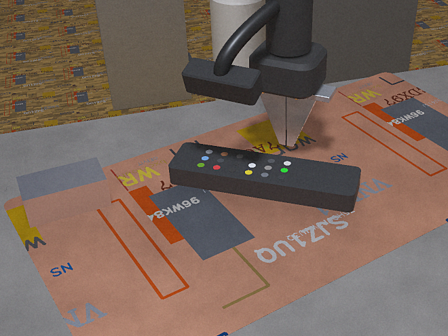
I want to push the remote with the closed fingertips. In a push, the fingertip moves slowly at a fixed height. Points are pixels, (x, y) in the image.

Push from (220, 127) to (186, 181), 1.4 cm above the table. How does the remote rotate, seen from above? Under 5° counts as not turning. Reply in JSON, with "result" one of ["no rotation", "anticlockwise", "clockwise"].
{"result": "anticlockwise"}
